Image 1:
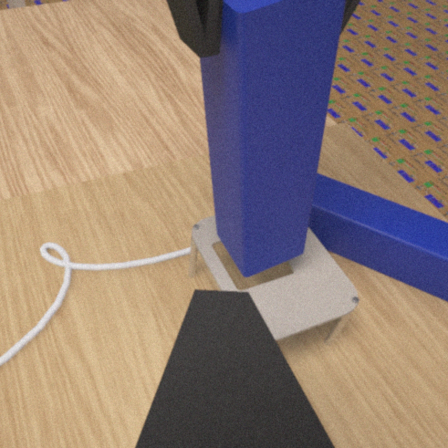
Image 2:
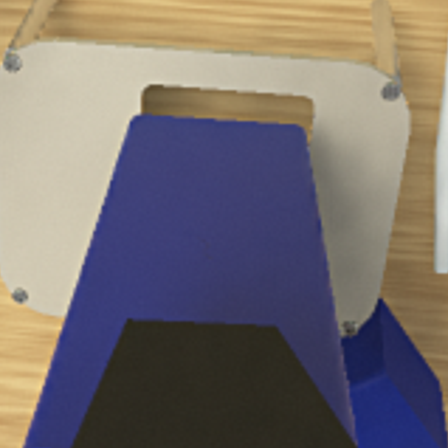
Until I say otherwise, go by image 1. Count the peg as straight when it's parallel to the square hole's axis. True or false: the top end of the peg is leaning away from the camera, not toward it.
False
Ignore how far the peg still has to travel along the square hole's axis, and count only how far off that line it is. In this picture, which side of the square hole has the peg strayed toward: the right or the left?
It has strayed toward the right.
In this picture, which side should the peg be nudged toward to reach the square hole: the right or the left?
It should be nudged toward the left.
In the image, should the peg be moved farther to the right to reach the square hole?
No
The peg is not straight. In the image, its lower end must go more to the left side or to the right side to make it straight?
left
